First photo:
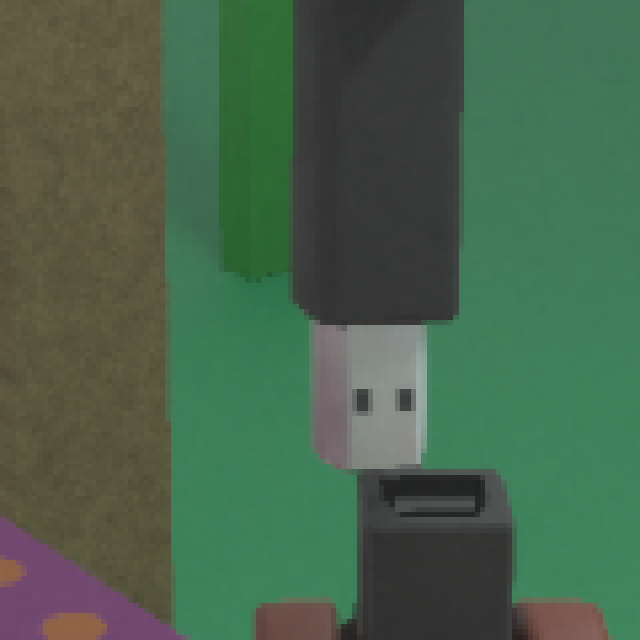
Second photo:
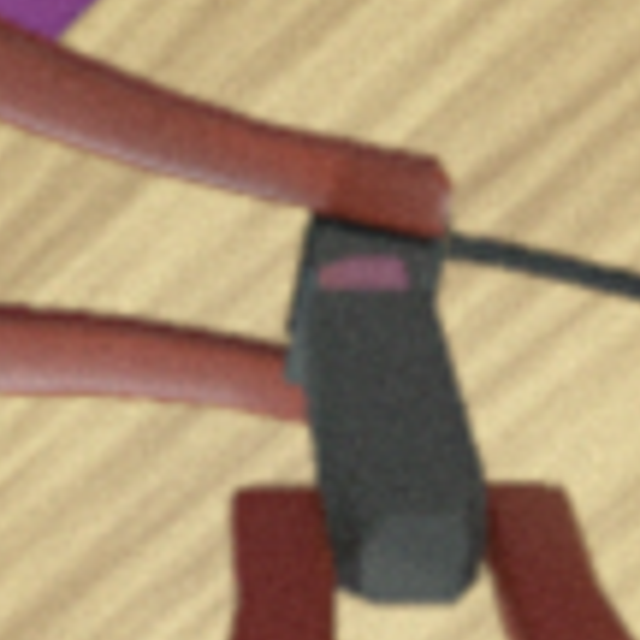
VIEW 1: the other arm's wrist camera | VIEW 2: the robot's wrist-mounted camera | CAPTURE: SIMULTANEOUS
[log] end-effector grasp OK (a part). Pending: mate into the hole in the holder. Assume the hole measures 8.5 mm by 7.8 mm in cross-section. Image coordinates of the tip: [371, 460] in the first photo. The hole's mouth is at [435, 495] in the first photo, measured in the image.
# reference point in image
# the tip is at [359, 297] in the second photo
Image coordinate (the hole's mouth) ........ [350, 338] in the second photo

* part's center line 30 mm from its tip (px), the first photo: [376, 84]
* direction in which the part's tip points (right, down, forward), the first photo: [0.01, 0.98, 0.18]
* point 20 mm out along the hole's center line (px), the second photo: [327, 415]
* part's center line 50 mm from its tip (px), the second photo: [410, 541]
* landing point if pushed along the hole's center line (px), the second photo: [362, 287]
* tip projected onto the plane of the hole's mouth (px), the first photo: [370, 495]
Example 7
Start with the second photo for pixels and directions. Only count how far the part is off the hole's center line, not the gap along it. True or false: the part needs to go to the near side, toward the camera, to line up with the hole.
False
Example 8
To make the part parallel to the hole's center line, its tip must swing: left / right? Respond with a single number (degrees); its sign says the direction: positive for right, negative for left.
10
